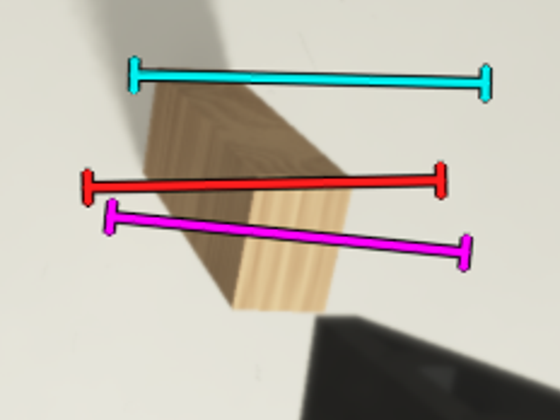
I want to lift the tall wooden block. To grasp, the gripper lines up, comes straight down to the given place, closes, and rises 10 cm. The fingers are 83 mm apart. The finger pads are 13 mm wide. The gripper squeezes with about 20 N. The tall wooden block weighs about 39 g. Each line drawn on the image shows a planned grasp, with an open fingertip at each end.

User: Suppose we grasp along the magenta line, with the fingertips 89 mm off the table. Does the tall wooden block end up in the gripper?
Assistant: Yes.
